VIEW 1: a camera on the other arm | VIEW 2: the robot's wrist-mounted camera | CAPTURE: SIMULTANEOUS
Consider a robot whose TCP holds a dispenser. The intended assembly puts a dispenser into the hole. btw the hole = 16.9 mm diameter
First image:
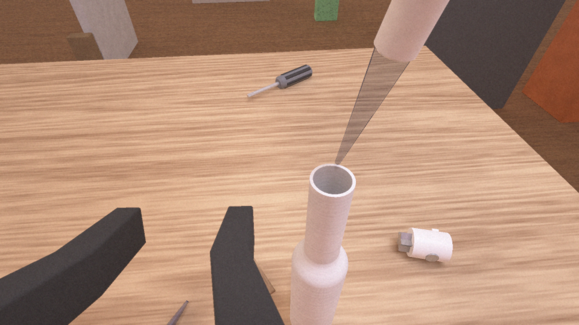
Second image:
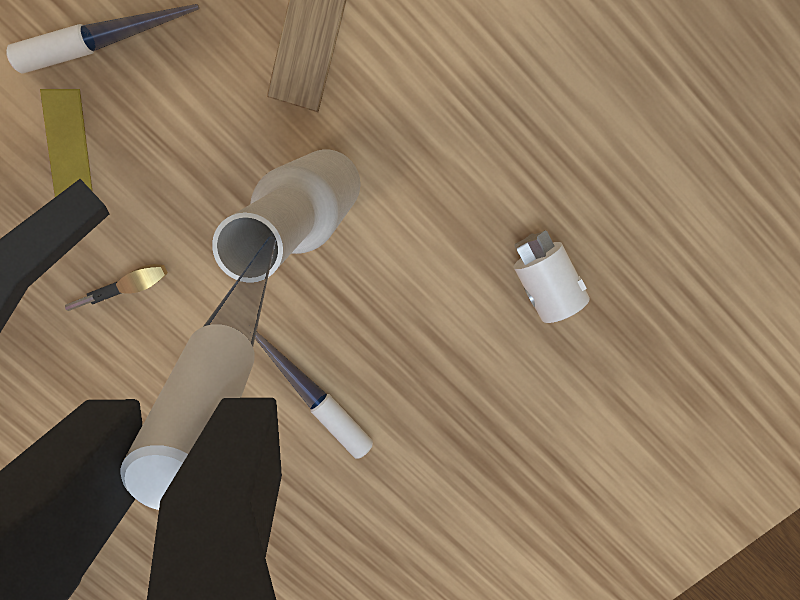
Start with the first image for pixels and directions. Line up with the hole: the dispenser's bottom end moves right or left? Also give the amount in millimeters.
left, 1 mm
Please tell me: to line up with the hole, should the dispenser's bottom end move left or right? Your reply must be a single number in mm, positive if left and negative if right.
+1
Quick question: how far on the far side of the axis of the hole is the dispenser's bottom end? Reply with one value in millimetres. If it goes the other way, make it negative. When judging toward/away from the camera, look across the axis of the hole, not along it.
+8
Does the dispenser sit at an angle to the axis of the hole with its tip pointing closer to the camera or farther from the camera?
farther
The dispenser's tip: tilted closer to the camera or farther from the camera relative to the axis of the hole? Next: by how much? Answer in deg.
farther, 5 degrees
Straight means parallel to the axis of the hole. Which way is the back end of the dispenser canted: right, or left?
It's canted right.
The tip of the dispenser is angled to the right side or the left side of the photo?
It is angled to the left side.
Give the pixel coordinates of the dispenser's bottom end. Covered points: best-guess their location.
x=337, y=162
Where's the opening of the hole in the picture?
x=332, y=179
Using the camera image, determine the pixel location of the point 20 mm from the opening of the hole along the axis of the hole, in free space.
x=338, y=143
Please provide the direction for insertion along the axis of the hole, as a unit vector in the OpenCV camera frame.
[0.01, 0.72, 0.69]
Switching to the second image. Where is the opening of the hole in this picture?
x=247, y=248
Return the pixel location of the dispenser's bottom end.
x=271, y=240
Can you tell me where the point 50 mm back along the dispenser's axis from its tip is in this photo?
x=227, y=339
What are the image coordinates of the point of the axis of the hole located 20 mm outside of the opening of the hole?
x=227, y=264
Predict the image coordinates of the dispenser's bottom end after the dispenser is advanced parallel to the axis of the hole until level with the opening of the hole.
x=273, y=238
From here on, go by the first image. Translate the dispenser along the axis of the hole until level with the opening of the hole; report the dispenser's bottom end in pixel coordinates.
x=336, y=167
